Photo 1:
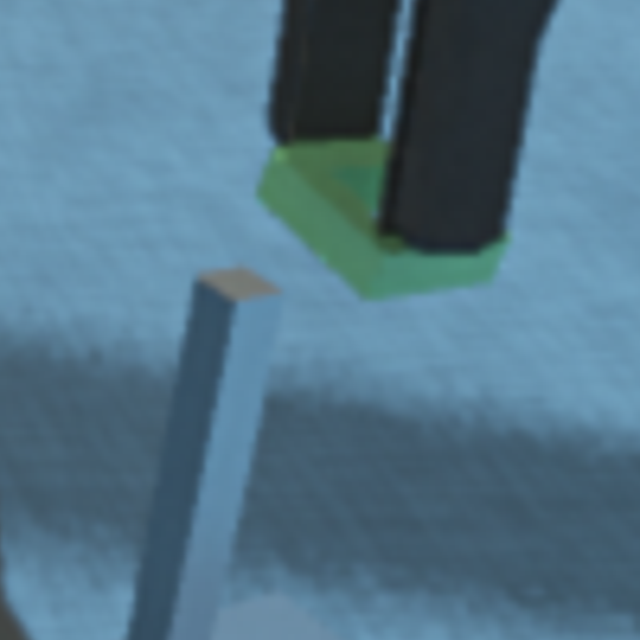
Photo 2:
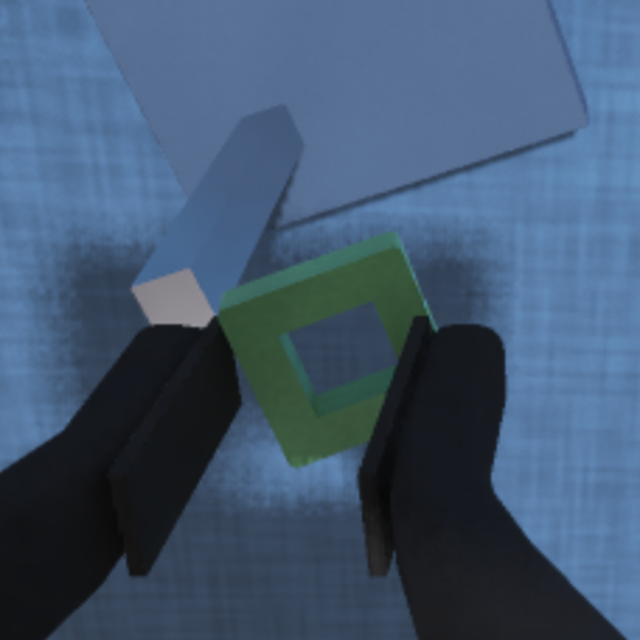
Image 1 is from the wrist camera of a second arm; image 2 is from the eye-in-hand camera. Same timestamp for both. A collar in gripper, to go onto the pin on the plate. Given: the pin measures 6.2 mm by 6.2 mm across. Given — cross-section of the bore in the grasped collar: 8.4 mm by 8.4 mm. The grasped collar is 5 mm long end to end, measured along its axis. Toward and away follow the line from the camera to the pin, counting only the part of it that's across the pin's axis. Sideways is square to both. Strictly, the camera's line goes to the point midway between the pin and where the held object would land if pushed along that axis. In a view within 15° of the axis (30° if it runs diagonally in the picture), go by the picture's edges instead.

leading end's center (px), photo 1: [372, 240]
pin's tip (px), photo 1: [240, 283]
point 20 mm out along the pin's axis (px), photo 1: [276, 85]
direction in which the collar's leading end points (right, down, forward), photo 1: [-0.23, 0.79, 0.57]
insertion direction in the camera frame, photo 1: [-0.10, 0.88, 0.47]
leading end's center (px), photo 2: [343, 339]
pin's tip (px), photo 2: [174, 304]
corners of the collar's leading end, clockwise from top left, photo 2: [218, 292], [395, 227], [459, 382], [292, 446]
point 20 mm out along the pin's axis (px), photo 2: [115, 409]
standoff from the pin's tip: 13 mm
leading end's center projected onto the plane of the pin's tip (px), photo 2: [360, 278]
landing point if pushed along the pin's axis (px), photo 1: [343, 373]
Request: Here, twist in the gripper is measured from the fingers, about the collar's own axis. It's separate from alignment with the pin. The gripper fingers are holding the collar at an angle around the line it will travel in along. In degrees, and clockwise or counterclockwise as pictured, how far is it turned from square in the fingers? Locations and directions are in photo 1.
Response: 17 degrees, counterclockwise
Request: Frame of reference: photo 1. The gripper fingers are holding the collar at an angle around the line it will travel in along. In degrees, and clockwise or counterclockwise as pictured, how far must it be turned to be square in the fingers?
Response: 17 degrees, clockwise
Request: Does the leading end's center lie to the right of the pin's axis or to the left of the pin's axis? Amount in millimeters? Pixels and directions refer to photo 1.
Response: 11 mm right
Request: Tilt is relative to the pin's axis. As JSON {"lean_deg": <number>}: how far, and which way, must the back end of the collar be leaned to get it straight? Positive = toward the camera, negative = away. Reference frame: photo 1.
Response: {"lean_deg": -6}
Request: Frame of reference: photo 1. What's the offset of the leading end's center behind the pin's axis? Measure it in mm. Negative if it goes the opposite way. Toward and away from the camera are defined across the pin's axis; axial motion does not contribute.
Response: -15
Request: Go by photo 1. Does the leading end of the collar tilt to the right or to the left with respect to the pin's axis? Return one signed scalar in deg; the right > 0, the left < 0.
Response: -9
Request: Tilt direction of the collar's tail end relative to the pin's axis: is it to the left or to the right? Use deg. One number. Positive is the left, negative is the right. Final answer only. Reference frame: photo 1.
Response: -9
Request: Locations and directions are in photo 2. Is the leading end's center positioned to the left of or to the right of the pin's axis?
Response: right
